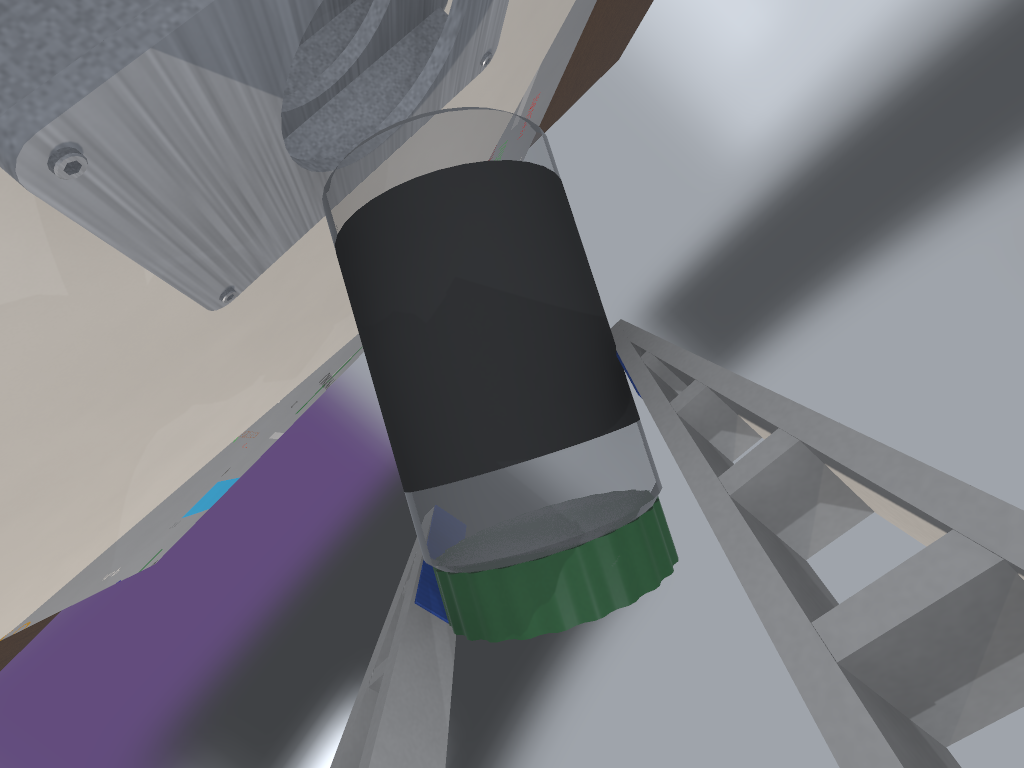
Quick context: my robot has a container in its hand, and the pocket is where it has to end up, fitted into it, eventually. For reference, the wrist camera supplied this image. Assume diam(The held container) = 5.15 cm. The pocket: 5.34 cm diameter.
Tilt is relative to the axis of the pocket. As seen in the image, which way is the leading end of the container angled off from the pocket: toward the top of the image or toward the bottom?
top
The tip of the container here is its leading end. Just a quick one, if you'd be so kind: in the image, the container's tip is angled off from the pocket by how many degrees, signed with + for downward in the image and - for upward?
-27°
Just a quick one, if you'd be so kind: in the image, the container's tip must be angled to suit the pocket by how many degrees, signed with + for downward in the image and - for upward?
+27°
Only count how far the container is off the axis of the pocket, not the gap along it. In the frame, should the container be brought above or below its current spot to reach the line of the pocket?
Above
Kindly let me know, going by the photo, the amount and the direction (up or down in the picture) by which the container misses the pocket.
Down, 10 mm
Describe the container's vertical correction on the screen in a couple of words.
Move it up
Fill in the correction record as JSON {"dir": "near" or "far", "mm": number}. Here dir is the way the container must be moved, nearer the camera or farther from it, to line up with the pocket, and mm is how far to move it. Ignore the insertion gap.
{"dir": "near", "mm": 8}
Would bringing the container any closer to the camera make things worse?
No
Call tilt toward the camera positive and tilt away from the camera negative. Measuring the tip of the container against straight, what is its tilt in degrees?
-18°
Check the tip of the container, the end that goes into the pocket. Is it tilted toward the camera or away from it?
Away from it
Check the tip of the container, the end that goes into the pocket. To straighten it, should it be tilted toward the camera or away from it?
Toward the camera
